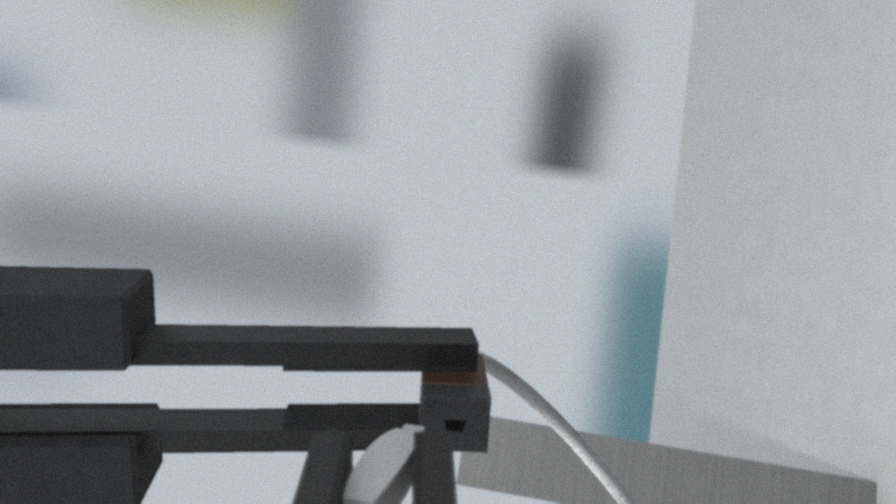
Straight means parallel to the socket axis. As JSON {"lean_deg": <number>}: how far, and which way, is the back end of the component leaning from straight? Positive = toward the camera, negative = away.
{"lean_deg": 6}

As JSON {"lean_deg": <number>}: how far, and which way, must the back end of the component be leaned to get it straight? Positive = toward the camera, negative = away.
{"lean_deg": -6}

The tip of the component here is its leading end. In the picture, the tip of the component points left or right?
right

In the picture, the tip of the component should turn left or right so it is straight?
left

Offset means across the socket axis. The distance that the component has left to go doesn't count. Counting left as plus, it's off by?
8.0 mm
